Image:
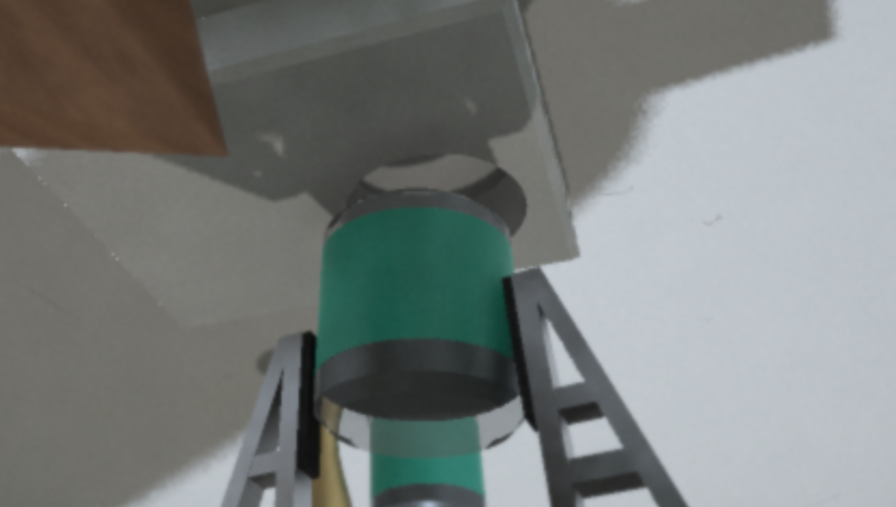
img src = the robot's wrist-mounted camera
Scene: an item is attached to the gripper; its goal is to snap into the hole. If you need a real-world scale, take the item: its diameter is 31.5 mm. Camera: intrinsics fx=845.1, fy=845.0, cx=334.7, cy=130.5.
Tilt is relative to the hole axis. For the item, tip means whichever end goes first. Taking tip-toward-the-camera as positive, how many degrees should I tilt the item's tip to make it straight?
-4 degrees
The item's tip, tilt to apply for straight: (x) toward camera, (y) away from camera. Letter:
y
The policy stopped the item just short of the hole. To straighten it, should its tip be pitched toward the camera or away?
Its tip should be pitched away from the camera.
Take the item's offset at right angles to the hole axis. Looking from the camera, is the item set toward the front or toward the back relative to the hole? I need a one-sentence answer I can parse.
It is set toward the front.
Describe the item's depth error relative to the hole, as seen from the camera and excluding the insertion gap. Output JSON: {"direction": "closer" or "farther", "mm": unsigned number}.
{"direction": "closer", "mm": 5.2}
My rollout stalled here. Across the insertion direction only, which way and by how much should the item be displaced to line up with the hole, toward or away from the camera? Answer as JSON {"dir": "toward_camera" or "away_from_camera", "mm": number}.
{"dir": "away_from_camera", "mm": 5.2}
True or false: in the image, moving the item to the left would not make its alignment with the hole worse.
False
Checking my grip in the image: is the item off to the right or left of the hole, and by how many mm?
Left, 3.6 mm
